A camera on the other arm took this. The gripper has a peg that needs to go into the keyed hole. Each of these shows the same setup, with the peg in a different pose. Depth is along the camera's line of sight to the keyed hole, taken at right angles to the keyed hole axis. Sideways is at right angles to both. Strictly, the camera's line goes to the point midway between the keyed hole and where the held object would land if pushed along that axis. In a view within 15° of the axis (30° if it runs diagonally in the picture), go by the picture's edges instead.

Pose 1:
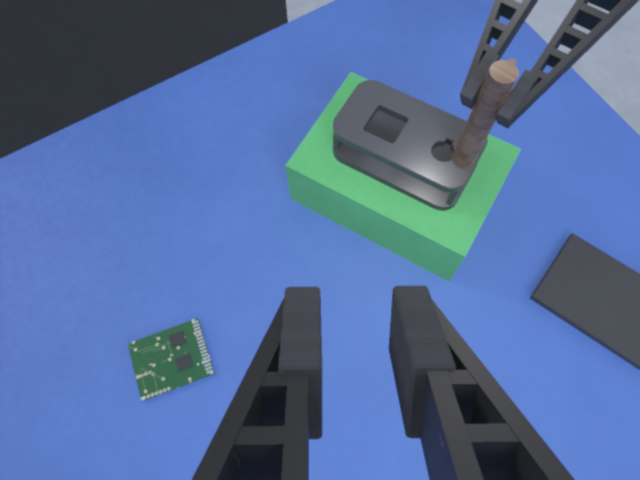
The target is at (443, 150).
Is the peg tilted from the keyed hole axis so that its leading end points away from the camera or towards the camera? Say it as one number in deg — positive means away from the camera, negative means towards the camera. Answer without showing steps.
0
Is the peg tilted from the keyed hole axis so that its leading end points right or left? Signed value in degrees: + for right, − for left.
-1
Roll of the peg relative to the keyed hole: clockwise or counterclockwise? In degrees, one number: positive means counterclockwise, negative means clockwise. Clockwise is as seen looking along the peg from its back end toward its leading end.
-8
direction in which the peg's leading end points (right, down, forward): [0.00, 0.38, 0.93]

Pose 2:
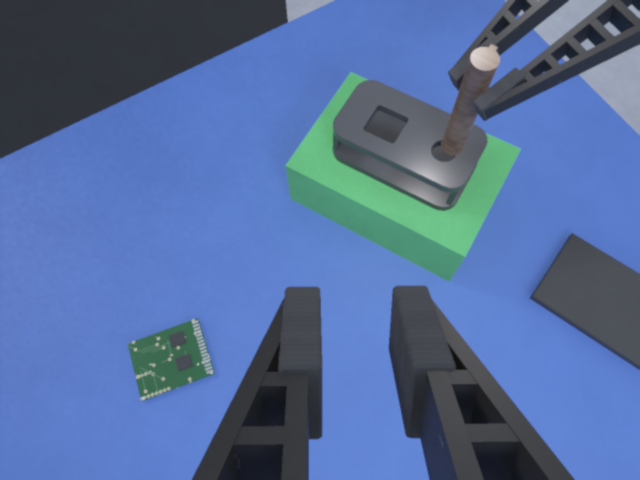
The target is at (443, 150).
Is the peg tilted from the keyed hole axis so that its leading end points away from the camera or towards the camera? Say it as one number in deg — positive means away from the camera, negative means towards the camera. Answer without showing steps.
2
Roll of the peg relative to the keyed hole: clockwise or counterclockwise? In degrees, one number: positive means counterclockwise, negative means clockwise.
-5
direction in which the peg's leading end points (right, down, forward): [0.03, 0.35, 0.94]

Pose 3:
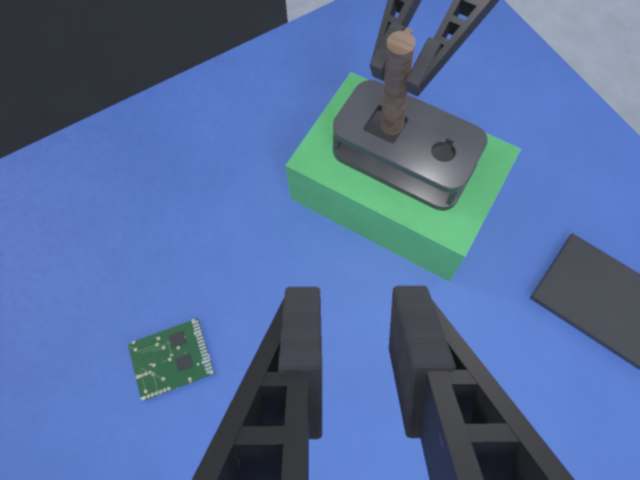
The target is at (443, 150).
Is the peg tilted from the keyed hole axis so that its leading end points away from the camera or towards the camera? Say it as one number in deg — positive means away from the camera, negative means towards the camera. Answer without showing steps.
6
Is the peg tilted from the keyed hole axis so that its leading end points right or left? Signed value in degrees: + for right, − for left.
1
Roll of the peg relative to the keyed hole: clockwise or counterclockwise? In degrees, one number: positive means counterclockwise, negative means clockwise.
0
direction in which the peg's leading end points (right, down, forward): [0.07, 0.30, 0.95]

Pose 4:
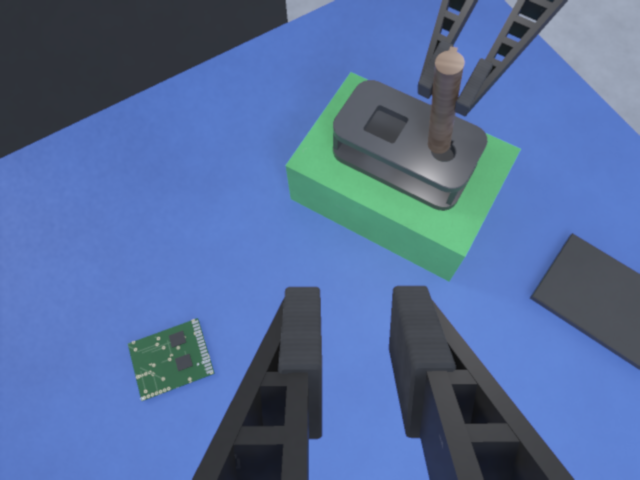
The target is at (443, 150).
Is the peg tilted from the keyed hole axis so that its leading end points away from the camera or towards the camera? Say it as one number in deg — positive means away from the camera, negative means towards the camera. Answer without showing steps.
6
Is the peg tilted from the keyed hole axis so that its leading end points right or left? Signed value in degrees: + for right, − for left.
5
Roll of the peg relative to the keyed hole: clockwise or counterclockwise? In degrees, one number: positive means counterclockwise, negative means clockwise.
13
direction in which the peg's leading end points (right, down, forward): [0.14, 0.32, 0.94]

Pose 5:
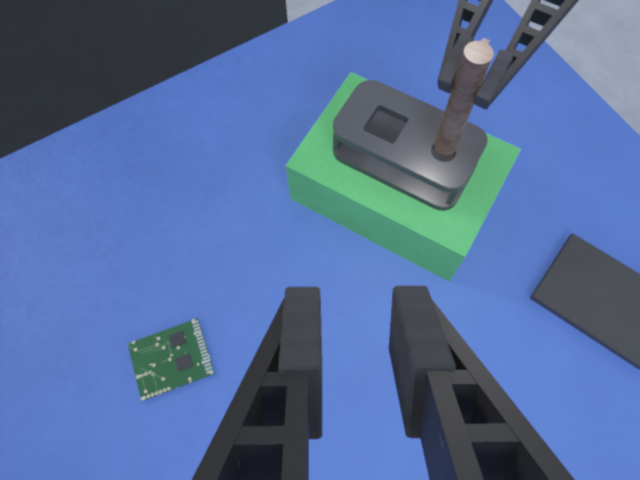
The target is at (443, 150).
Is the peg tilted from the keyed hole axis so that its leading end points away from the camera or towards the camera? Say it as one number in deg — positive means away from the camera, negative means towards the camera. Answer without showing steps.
0
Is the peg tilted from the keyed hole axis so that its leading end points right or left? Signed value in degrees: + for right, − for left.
0
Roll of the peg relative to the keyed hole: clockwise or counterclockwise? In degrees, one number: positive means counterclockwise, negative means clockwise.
0
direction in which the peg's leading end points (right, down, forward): [0.02, 0.39, 0.92]

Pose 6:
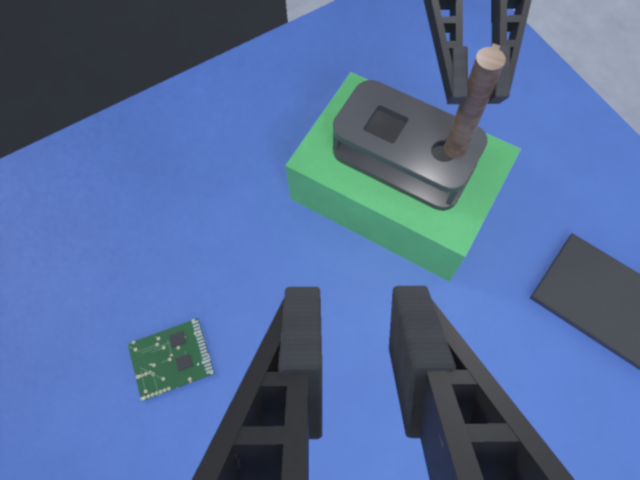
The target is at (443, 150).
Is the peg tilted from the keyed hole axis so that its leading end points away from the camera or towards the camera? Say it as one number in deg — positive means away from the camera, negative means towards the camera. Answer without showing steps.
0
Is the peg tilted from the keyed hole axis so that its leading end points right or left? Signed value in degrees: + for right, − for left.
0
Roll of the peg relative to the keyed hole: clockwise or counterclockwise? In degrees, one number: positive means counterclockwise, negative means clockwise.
6
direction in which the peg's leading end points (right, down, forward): [0.02, 0.39, 0.92]

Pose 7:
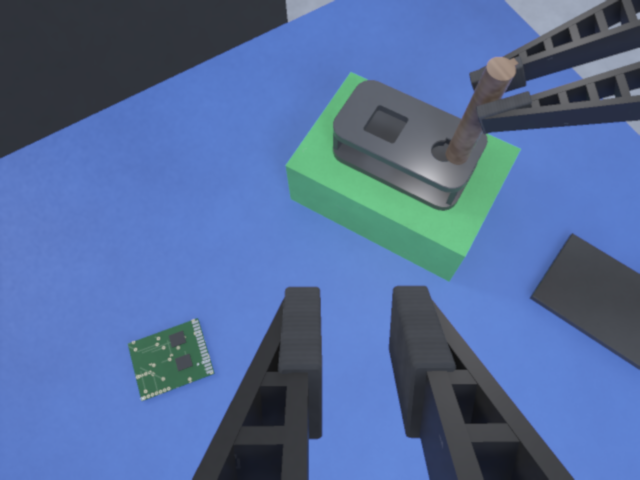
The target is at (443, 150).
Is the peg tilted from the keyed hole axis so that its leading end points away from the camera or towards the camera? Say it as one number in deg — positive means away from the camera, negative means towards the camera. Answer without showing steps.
0
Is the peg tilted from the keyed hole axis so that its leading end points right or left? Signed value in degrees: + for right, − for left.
-3
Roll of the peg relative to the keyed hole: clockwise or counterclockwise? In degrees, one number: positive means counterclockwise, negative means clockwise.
-28
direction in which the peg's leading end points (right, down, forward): [-0.03, 0.37, 0.93]
